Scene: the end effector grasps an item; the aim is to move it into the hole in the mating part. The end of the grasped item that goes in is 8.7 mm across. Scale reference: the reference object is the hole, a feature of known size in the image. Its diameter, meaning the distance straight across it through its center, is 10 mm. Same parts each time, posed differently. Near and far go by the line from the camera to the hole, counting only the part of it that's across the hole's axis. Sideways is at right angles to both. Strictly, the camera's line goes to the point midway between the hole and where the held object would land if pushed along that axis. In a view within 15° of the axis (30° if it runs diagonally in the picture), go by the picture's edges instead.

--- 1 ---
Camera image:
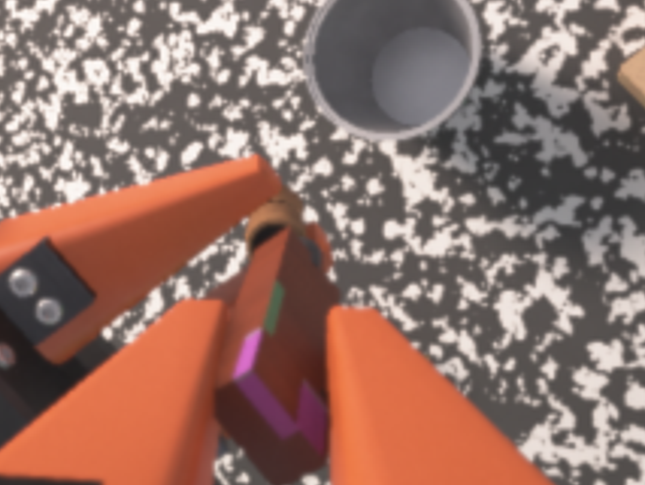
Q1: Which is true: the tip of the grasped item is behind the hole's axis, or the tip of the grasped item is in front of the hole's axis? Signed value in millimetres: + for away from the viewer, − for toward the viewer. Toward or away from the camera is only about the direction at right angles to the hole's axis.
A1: +1
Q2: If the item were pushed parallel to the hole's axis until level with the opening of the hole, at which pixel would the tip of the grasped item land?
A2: (301, 249)
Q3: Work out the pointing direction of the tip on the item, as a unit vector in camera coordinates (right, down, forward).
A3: [0.16, -0.25, 0.96]

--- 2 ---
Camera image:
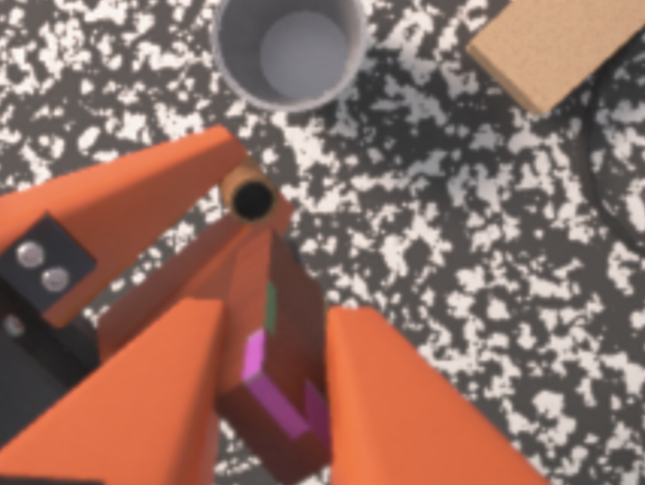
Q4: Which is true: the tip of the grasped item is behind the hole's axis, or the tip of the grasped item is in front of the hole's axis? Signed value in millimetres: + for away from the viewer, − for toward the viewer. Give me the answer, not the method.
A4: +1
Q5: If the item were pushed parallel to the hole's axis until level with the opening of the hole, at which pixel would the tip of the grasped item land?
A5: (253, 206)
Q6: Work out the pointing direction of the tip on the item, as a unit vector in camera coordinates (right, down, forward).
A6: [0.06, -0.25, 0.97]

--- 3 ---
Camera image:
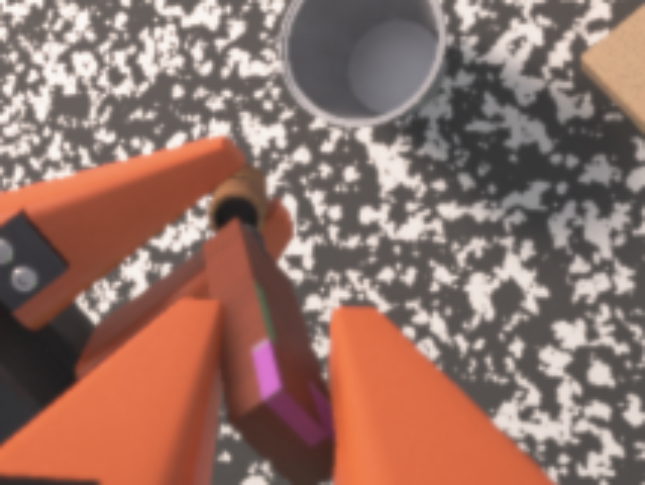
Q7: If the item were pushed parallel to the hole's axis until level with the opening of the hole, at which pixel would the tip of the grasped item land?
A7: (244, 218)
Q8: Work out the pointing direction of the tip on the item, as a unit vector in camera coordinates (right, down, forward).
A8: [-0.12, -0.33, 0.94]

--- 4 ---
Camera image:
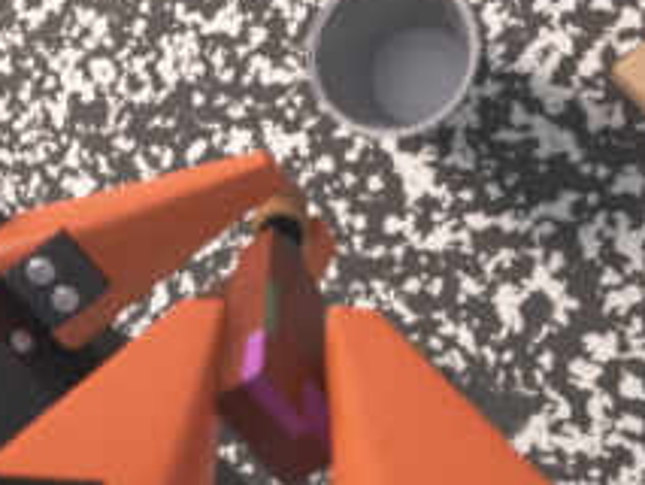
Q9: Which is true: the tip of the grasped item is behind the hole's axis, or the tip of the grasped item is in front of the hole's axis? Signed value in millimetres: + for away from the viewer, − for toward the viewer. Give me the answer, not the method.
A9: 0
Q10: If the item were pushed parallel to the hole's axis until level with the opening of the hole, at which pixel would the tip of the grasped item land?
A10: (281, 236)
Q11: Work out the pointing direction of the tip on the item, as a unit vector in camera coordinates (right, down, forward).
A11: [0.06, -0.25, 0.97]

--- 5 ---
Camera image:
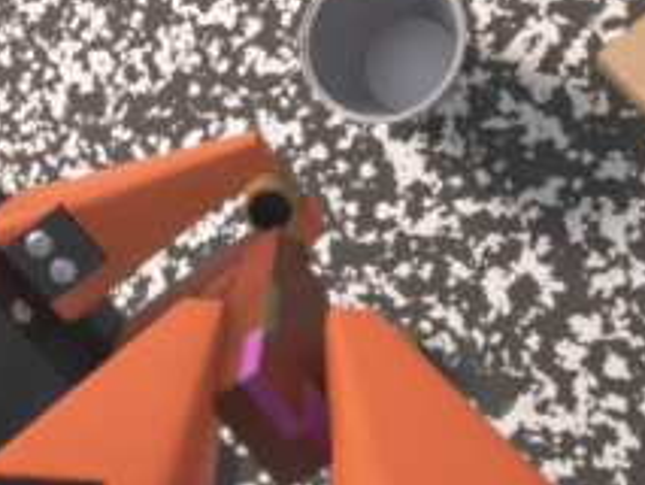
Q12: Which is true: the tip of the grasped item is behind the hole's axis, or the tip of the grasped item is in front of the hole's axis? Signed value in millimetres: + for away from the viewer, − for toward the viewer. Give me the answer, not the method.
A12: +3
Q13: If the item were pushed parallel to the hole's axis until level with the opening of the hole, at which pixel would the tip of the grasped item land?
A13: (289, 224)
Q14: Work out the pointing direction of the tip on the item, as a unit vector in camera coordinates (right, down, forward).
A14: [0.10, -0.25, 0.96]

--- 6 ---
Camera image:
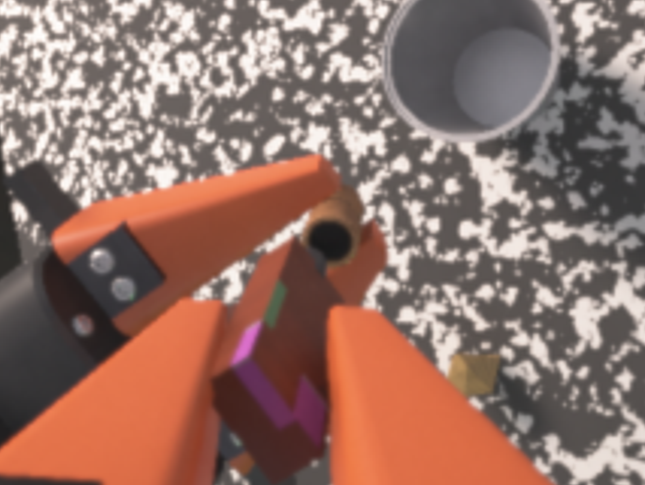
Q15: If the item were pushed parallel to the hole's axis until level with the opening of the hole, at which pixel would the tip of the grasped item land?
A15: (314, 239)
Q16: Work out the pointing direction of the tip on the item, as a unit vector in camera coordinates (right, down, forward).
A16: [0.18, -0.19, 0.97]

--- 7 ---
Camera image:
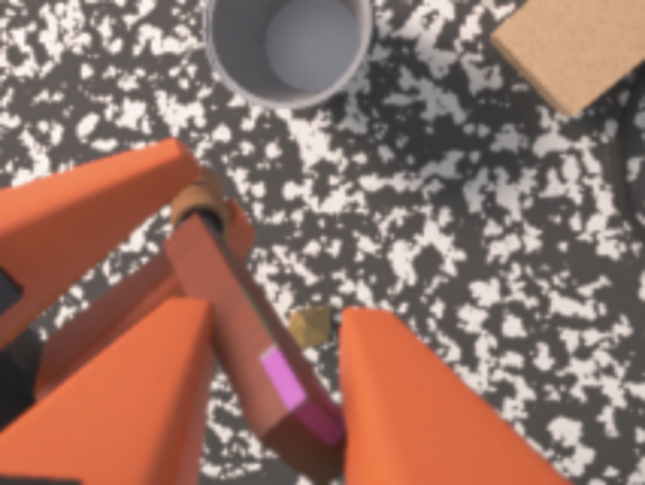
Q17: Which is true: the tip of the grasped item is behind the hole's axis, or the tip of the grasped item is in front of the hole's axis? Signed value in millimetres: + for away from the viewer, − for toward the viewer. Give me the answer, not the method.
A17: -4
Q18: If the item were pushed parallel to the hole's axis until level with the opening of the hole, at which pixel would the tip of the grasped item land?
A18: (190, 212)
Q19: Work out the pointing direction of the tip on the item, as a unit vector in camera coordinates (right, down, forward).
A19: [-0.34, -0.38, 0.86]
